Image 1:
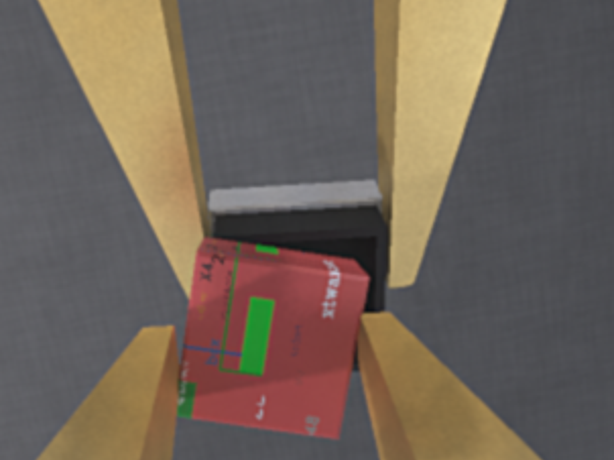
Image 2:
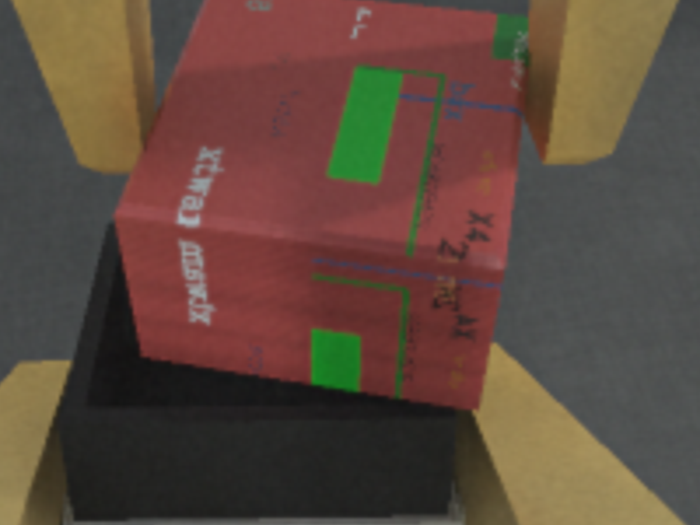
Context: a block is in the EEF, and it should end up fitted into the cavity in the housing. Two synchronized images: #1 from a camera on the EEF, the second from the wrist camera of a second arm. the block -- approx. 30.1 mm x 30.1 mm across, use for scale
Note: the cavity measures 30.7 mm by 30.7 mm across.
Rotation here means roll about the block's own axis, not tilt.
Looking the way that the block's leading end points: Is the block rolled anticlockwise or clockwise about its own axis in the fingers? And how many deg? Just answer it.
12 degrees clockwise
